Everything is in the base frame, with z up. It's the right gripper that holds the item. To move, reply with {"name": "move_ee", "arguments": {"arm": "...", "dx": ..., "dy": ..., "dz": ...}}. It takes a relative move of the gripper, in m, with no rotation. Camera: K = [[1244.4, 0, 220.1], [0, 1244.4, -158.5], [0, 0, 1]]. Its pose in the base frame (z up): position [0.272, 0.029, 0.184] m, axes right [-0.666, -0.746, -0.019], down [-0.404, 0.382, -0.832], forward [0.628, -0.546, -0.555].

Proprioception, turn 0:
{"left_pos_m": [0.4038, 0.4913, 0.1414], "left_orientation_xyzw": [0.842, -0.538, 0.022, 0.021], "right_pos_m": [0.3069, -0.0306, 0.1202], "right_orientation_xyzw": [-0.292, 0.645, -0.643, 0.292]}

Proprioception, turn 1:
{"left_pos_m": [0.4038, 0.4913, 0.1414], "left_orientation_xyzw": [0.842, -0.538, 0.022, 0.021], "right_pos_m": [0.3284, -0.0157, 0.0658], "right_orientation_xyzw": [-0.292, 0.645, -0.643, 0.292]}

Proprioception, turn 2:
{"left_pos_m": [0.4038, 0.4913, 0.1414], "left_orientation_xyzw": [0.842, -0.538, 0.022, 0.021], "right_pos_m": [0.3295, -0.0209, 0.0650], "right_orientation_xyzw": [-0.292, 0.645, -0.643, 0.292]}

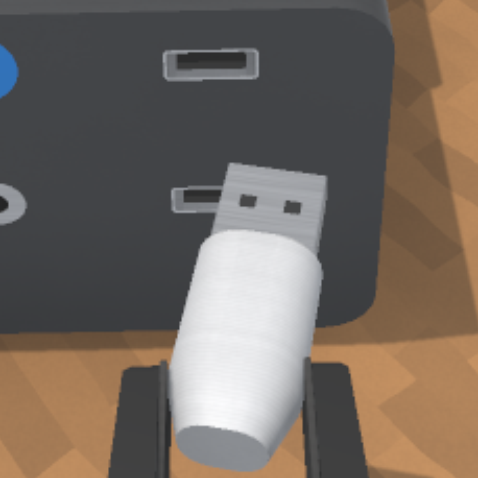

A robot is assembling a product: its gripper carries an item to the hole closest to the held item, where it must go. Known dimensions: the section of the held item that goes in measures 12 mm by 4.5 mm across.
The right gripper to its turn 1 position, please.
{"name": "move_ee", "arguments": {"arm": "right", "dx": -0.0011, "dy": 0.0052, "dz": 0.0008}}
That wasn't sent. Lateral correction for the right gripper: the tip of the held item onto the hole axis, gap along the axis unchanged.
{"name": "move_ee", "arguments": {"arm": "right", "dx": 0.0053, "dy": 0.0061, "dz": -0.0016}}
